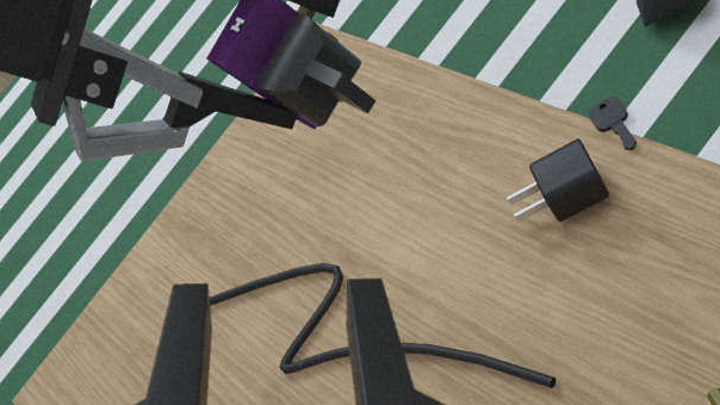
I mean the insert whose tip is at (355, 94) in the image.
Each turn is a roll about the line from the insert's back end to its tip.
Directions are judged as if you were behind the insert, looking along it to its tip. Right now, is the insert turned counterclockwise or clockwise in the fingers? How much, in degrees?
Counterclockwise, 14 degrees
